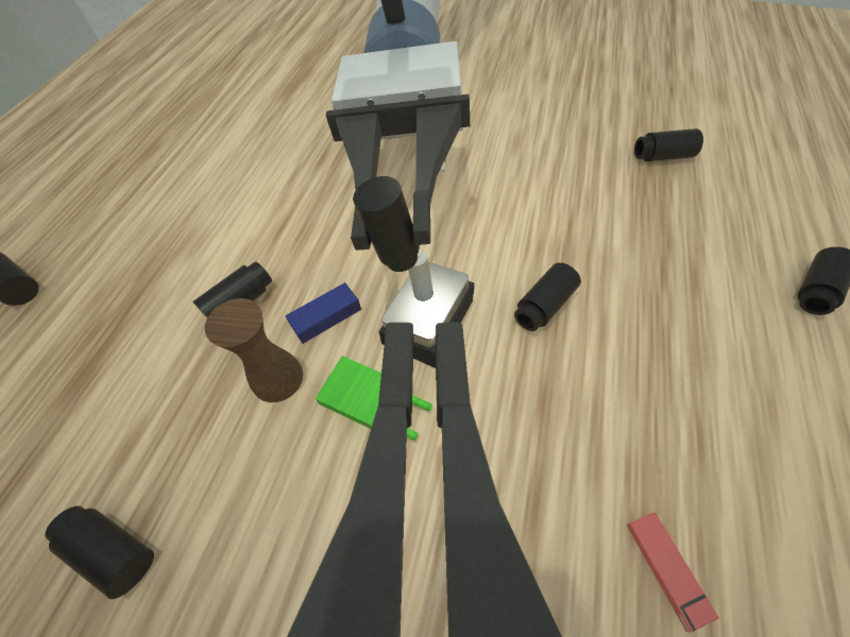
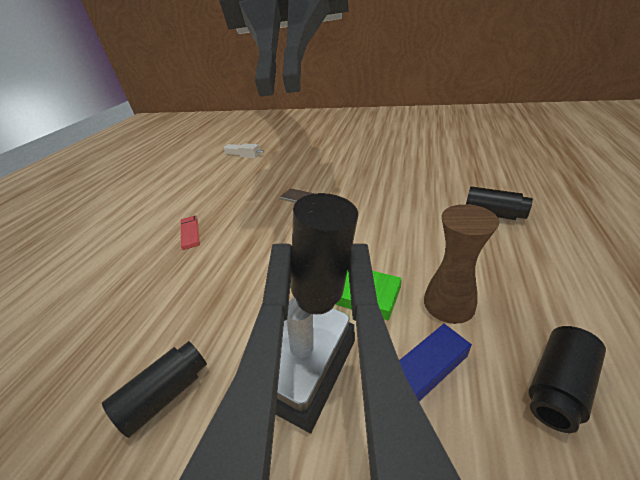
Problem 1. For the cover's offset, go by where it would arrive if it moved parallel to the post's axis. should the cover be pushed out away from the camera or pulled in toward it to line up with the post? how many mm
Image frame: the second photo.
pulled in toward the camera, 2.8 mm
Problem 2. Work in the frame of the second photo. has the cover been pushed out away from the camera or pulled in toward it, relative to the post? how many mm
pushed out away from the camera, 2.8 mm
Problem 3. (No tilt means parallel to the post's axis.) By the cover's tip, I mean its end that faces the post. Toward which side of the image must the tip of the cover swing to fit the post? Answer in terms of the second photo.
Right
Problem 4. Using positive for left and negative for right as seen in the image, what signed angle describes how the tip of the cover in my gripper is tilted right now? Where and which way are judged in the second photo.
5°
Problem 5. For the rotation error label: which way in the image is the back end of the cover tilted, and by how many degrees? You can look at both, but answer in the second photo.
Right, 5°
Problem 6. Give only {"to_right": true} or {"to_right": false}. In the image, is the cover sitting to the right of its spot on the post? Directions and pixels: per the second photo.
{"to_right": true}
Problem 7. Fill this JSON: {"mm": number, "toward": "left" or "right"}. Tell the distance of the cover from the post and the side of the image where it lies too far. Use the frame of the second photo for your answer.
{"mm": 8.1, "toward": "right"}
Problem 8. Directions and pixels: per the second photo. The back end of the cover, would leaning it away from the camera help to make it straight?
No
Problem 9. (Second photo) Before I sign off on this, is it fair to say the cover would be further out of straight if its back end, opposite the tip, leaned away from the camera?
Yes
